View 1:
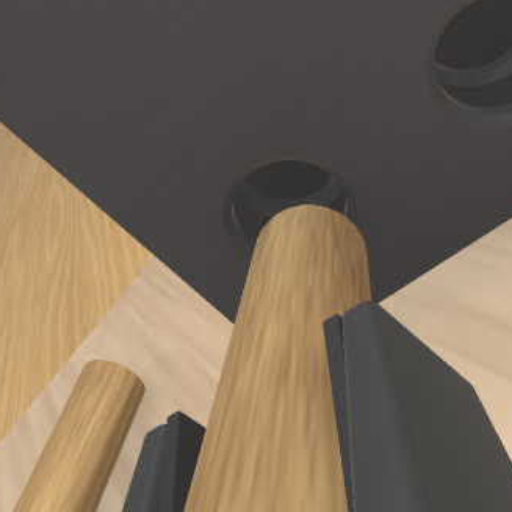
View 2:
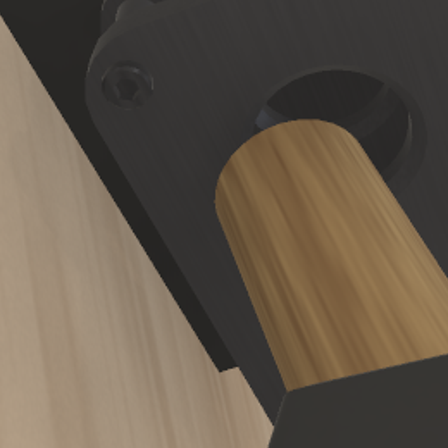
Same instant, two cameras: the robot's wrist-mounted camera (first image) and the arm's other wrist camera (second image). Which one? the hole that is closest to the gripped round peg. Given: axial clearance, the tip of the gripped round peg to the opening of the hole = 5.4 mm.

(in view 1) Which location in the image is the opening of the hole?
[289, 215]
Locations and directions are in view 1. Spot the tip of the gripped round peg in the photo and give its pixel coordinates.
[310, 258]
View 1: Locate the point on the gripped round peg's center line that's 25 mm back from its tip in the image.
[303, 344]
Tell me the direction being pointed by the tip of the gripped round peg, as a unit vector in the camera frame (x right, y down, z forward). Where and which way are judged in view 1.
[0.14, -0.25, 0.96]
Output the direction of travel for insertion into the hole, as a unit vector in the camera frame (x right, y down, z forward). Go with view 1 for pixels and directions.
[0.05, -0.46, 0.89]
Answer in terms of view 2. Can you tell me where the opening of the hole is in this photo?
[334, 146]
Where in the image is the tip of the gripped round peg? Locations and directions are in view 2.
[293, 187]
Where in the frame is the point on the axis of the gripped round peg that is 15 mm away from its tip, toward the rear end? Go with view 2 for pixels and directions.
[339, 277]
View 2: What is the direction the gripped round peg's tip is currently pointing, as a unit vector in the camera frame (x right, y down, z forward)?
[-0.35, -0.52, 0.78]
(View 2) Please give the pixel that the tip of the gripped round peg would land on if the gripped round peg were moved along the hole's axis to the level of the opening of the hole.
[290, 158]
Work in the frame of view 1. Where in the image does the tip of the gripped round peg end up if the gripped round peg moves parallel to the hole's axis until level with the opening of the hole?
[308, 237]
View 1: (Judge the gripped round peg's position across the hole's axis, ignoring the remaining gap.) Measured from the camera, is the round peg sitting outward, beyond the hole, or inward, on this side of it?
Outward
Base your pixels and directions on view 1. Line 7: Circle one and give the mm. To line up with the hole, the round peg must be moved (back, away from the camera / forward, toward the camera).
Forward, toward the camera, 4.3 mm
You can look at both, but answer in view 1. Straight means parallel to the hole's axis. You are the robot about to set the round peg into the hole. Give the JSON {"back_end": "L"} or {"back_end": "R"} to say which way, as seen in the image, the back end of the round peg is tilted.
{"back_end": "L"}
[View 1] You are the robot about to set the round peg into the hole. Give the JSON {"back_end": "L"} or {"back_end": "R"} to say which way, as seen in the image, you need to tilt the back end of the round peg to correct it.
{"back_end": "R"}
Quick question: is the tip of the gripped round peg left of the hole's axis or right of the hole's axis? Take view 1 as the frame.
right
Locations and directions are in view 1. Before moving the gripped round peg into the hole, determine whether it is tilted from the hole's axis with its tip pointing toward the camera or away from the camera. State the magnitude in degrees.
13° away
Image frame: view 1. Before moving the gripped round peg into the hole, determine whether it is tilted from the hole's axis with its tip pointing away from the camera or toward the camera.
away
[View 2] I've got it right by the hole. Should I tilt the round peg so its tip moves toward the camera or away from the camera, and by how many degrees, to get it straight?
Tip away from the camera, 2°
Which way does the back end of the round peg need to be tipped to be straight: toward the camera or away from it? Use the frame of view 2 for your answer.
The back end needs to be tipped toward the camera.
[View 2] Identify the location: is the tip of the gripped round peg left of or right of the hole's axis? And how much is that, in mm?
5.0 mm left
